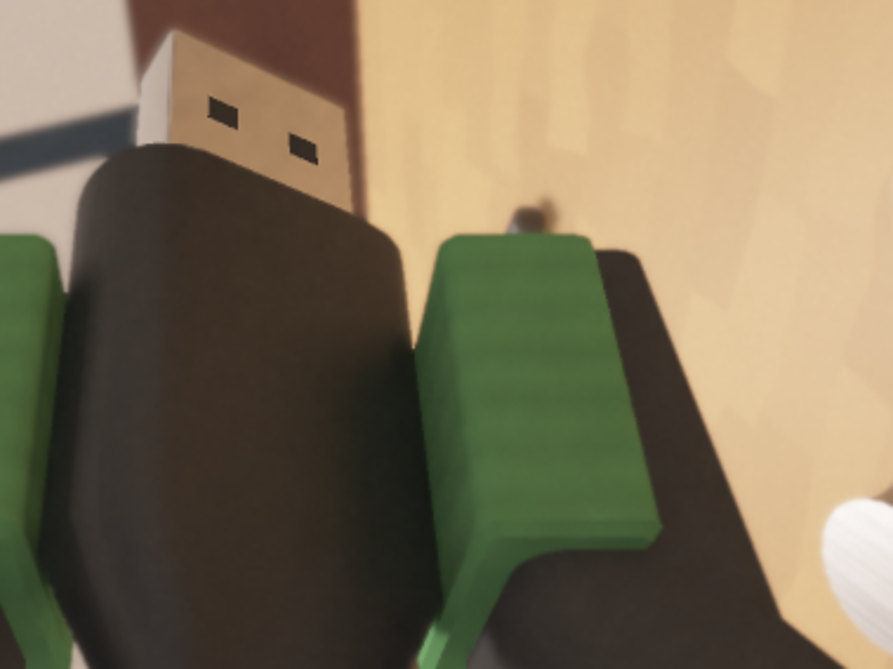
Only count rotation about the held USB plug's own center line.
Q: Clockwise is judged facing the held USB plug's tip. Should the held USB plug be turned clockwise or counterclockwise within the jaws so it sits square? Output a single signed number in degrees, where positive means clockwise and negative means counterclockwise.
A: 29
